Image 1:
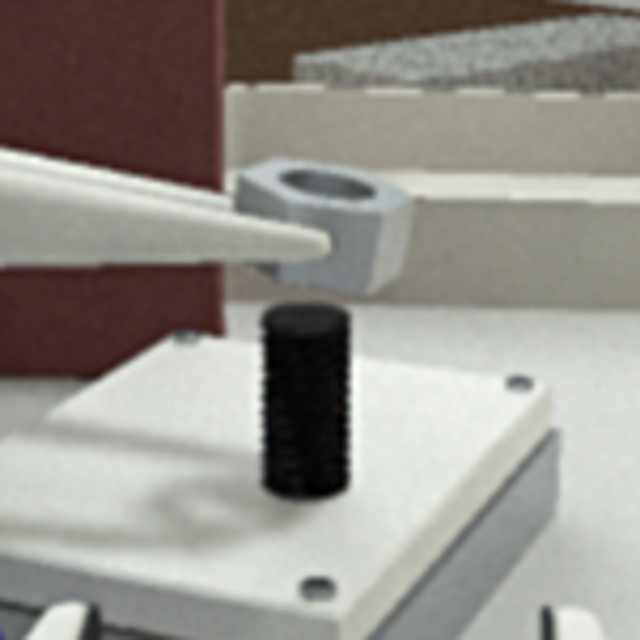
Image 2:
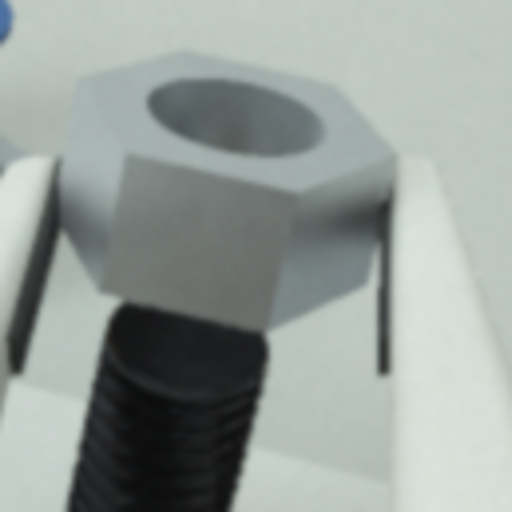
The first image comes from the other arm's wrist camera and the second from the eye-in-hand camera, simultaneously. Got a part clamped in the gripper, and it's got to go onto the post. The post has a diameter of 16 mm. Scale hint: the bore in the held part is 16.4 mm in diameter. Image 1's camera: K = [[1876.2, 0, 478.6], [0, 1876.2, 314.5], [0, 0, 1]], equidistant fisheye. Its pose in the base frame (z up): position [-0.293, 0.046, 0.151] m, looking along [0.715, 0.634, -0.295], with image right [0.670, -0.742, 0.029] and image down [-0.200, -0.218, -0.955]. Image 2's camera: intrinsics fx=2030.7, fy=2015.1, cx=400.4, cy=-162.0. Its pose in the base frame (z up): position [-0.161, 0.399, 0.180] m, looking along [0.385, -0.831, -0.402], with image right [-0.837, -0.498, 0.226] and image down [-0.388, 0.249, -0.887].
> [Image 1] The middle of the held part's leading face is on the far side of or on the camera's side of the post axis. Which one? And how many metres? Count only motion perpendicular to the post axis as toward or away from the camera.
camera's side, 0.0004 m
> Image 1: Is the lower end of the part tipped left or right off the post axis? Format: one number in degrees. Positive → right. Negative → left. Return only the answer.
-9
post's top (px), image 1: (305, 314)
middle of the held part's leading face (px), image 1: (313, 263)
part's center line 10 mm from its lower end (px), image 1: (324, 205)
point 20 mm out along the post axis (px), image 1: (306, 197)
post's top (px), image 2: (189, 336)
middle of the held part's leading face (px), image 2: (209, 250)
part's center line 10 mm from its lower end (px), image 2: (229, 152)
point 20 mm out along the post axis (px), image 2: (231, 159)
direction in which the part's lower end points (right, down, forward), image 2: [-0.21, 0.95, 0.25]
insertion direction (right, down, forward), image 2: [-0.23, 0.89, 0.40]
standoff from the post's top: 0.0089 m
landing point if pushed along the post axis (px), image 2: (190, 327)
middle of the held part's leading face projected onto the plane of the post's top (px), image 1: (313, 315)
